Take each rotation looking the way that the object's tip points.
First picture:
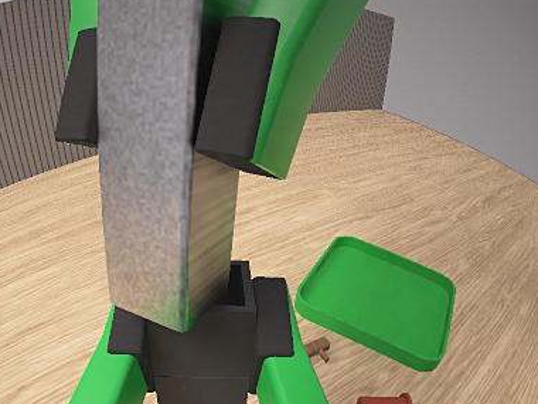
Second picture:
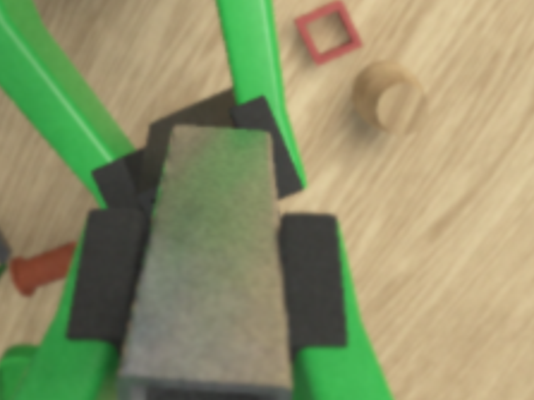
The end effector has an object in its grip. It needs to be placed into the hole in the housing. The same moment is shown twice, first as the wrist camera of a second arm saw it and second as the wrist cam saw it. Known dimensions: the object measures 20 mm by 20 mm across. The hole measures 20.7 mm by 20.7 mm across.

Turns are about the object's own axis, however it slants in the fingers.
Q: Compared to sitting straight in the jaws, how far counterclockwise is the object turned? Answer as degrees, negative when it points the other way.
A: -3.2
